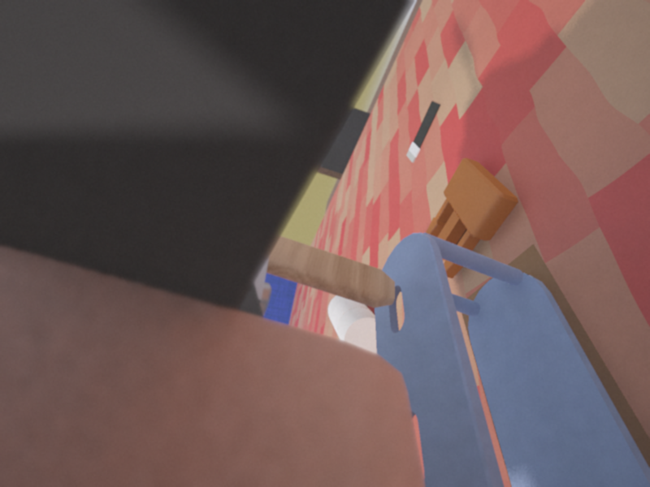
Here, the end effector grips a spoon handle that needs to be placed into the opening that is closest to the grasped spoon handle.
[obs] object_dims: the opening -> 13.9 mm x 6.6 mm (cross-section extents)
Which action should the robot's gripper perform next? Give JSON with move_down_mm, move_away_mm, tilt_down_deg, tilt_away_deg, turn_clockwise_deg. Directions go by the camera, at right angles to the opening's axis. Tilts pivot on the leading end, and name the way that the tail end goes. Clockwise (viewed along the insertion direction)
{"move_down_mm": 3.5, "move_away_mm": 4.3, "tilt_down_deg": 0, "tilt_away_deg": -9, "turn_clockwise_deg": 2}
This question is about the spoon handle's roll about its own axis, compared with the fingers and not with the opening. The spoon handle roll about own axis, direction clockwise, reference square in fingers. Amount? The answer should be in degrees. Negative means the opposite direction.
1
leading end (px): [392, 292]
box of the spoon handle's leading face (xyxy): [390, 281, 394, 304]
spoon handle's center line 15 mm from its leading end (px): [335, 273]
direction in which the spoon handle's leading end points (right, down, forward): [0.95, 0.32, 0.05]
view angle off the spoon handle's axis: 73°
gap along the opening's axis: 4 mm
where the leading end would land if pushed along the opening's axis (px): [407, 297]
